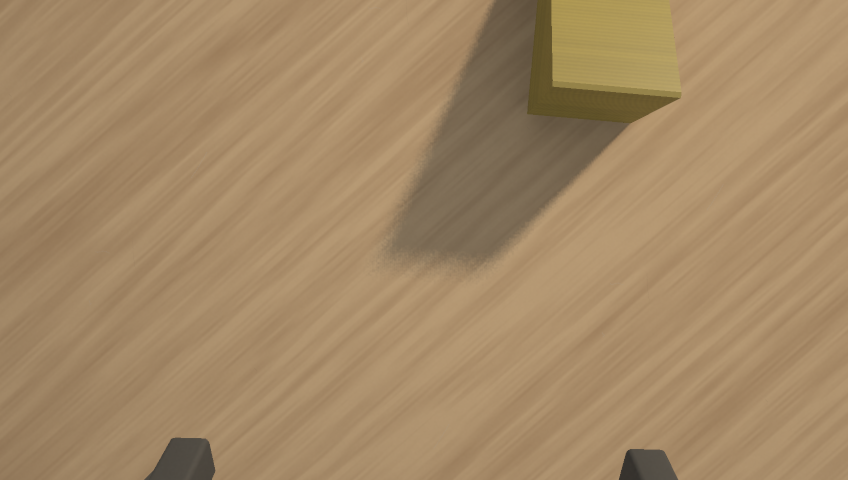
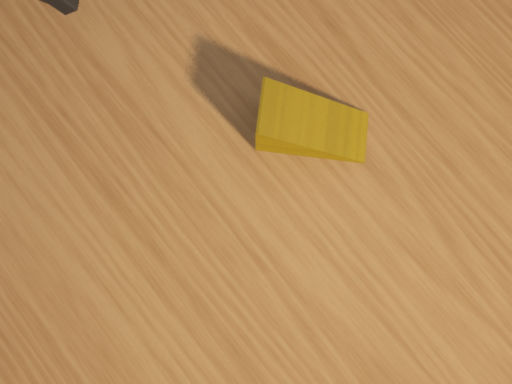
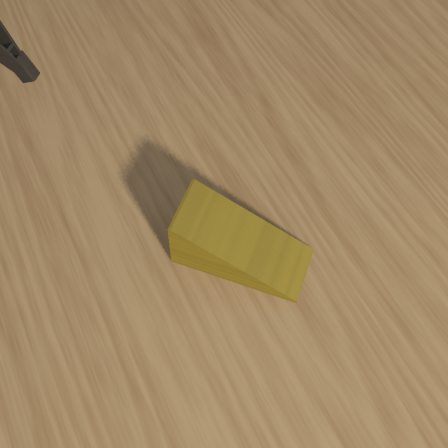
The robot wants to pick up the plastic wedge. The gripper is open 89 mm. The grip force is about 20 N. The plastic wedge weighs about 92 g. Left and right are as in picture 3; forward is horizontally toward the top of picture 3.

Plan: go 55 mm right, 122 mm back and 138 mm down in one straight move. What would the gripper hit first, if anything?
The table
